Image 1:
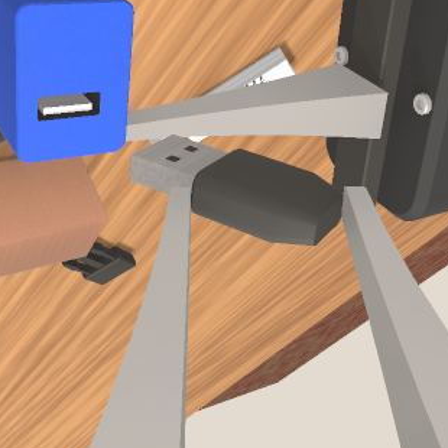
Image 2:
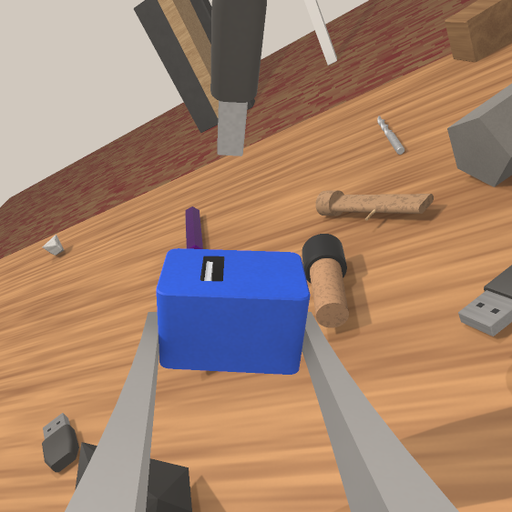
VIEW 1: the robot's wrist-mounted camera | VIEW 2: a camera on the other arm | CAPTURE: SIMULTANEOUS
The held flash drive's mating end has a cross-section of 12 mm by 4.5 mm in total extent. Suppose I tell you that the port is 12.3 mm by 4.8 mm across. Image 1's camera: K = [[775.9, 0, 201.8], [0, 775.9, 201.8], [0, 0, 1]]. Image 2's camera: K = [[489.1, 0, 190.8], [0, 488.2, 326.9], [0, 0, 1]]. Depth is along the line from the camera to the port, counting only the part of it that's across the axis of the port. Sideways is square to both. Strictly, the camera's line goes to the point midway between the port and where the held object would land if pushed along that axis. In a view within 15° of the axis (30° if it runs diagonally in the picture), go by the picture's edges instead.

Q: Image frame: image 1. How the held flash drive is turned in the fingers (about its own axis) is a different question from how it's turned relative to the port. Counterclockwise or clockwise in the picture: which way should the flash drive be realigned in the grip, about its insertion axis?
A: counterclockwise
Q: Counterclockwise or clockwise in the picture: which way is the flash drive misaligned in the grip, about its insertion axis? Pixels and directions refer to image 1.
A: clockwise
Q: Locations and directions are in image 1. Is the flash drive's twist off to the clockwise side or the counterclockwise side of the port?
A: clockwise
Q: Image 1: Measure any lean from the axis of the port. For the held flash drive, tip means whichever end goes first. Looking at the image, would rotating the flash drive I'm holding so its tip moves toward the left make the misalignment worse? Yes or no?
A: Yes
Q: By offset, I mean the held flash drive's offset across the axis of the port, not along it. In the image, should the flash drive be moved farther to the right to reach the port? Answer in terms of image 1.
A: No
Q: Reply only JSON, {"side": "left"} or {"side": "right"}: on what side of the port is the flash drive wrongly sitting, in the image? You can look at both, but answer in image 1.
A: {"side": "right"}
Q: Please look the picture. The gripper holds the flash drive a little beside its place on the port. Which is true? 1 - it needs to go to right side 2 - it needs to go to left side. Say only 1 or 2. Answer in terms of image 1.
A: 2
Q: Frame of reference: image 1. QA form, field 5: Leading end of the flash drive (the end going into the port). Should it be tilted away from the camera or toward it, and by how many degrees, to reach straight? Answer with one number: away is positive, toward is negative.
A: 20°
